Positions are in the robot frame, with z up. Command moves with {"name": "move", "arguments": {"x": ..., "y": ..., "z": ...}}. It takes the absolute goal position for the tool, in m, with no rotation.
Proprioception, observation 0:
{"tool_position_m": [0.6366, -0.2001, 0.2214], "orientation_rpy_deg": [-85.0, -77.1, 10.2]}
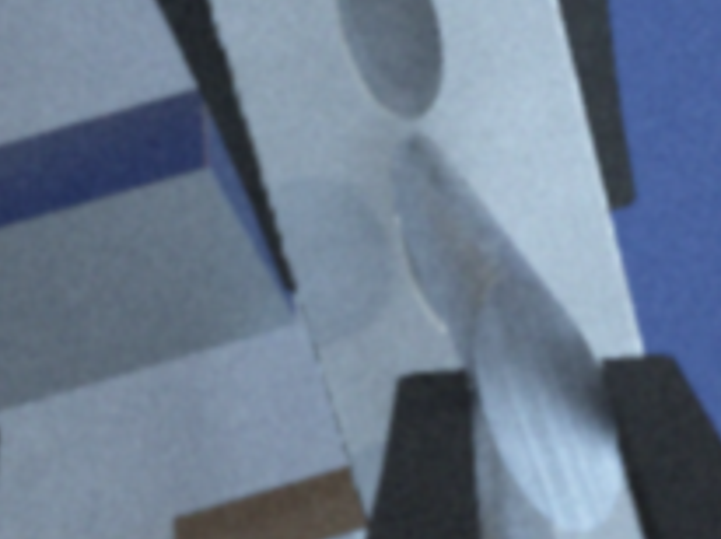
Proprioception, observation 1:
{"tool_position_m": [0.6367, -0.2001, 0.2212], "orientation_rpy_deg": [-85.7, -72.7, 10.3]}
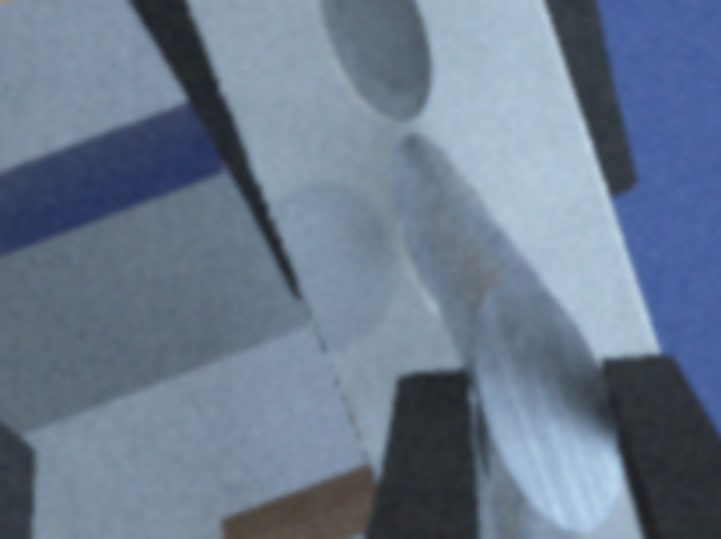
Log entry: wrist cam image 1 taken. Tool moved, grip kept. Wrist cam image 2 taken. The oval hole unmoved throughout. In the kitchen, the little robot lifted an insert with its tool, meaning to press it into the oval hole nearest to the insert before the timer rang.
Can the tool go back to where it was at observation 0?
{"name": "move", "arguments": {"x": 0.6366, "y": -0.2001, "z": 0.2214}}
